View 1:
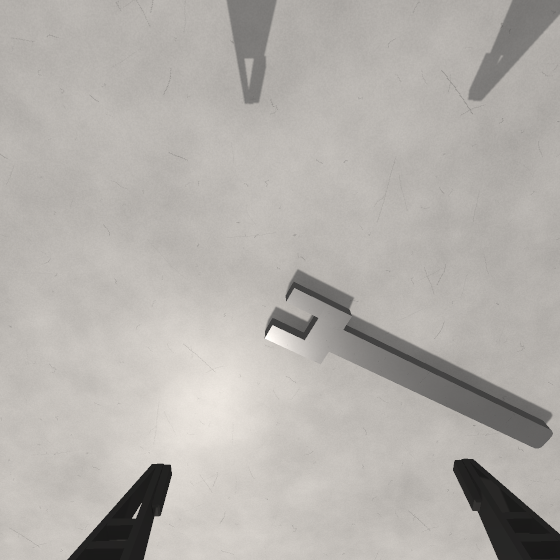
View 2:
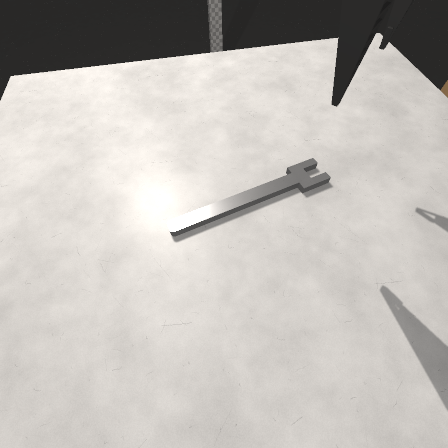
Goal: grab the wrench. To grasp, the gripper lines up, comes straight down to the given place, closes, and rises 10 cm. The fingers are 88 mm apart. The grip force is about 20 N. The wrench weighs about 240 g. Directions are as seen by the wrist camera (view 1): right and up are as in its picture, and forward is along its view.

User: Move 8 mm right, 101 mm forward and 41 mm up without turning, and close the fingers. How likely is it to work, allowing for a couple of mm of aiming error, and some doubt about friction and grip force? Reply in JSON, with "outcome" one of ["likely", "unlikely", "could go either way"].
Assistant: {"outcome": "unlikely"}
